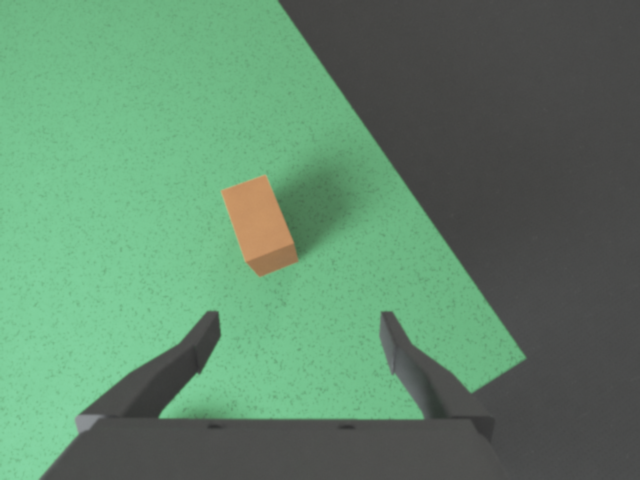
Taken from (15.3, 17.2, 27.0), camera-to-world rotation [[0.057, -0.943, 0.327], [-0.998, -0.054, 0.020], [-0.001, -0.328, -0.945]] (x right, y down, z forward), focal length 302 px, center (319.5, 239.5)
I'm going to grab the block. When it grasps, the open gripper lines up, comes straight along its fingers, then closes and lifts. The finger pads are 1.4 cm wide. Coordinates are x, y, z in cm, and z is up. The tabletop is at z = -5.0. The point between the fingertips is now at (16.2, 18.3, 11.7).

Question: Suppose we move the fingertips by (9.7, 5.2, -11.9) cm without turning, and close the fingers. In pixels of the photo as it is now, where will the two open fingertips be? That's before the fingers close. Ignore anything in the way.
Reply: (222, 225) and (302, 225)

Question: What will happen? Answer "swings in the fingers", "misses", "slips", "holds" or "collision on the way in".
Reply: holds

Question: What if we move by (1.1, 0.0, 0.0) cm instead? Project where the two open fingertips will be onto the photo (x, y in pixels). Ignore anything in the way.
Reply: (224, 300) and (379, 301)

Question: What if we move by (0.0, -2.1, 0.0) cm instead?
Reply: (262, 326) and (422, 326)
